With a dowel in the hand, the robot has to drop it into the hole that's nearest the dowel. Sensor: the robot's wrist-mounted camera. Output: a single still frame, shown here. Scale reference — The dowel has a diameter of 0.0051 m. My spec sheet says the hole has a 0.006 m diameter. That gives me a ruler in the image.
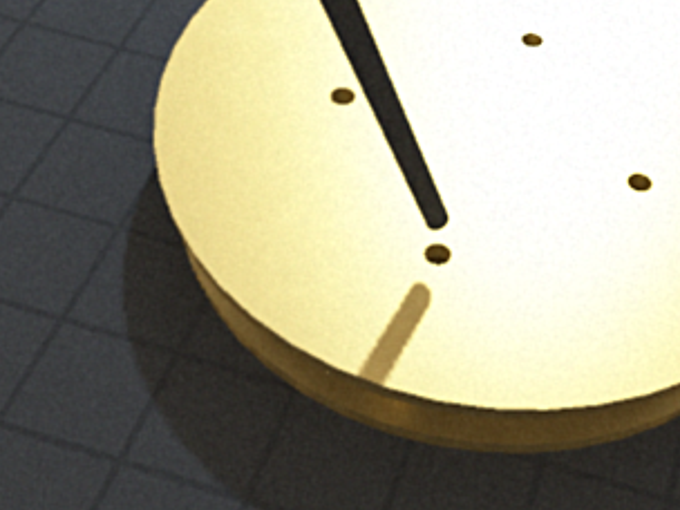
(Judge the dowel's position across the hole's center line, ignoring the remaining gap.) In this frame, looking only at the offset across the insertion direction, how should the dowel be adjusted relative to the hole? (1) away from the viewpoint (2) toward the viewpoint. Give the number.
2
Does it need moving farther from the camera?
No.
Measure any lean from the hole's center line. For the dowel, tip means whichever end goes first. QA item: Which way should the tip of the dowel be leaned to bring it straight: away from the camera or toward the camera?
The tip should be leaned 5° toward the camera.
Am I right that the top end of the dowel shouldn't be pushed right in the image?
No
